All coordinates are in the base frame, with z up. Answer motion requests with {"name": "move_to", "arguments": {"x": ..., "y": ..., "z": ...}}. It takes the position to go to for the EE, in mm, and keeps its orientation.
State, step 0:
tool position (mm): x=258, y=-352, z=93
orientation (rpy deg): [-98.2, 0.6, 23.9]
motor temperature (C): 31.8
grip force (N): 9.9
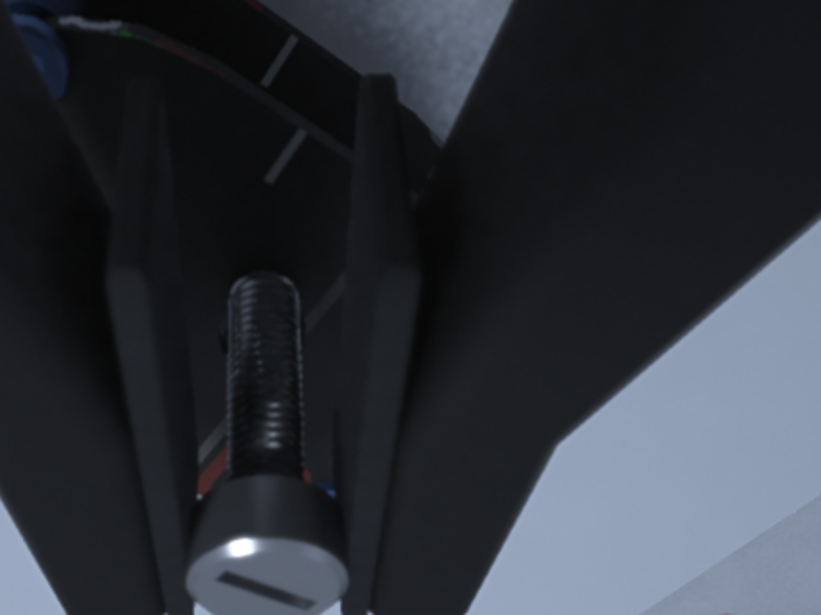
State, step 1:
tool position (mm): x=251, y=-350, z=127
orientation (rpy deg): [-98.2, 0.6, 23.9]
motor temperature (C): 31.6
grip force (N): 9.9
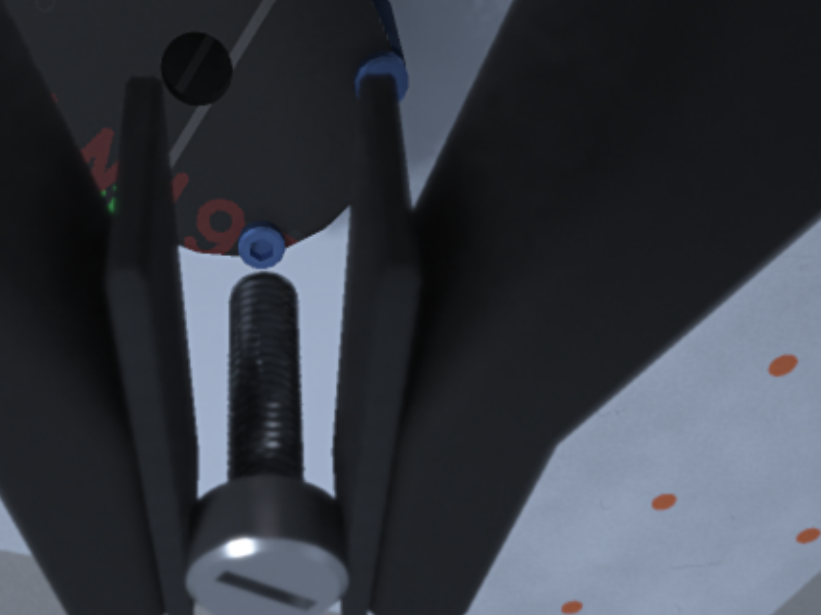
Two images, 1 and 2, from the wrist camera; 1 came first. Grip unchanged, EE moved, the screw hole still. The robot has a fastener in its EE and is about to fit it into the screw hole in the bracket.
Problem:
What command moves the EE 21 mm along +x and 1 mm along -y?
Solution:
{"name": "move_to", "arguments": {"x": 272, "y": -351, "z": 127}}
